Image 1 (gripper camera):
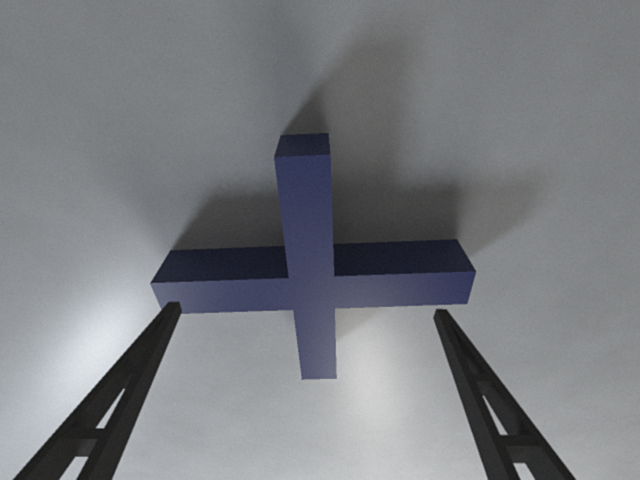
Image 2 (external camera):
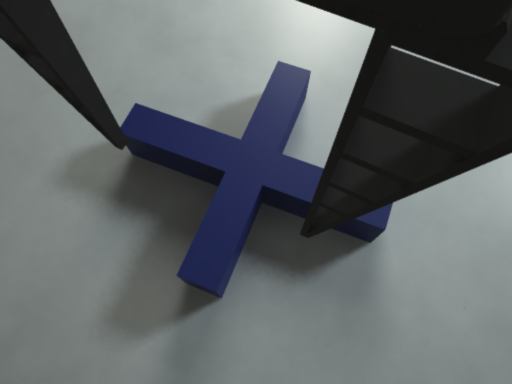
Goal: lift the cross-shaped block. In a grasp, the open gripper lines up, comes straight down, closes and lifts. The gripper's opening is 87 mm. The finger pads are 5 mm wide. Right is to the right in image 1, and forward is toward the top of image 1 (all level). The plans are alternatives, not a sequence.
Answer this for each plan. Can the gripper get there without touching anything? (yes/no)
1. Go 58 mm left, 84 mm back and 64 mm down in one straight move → no
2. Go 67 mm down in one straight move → yes
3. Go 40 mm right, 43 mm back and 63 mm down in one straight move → no
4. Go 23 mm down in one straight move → yes
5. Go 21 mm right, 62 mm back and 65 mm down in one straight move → no
